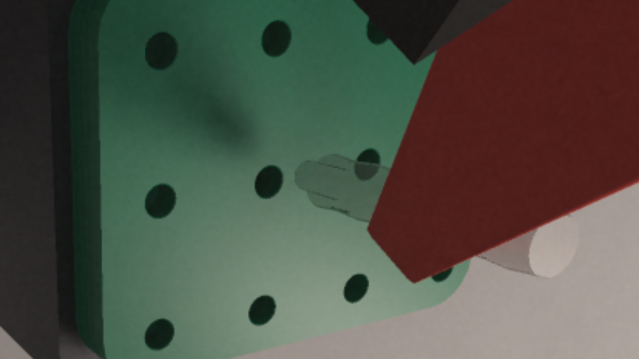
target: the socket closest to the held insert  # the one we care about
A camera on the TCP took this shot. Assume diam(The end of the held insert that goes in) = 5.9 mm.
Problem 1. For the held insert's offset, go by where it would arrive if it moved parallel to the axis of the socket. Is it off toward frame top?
Yes

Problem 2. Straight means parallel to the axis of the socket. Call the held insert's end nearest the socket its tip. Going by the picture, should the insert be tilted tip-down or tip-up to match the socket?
tip-up

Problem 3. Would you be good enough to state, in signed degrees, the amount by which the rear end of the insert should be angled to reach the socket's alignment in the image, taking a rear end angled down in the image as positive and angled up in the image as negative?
+2°

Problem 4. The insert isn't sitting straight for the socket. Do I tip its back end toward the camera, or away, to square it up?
Away

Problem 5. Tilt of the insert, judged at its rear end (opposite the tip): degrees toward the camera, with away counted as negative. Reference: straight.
2°

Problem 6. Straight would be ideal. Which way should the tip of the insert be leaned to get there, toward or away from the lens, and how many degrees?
Toward the lens, 2°
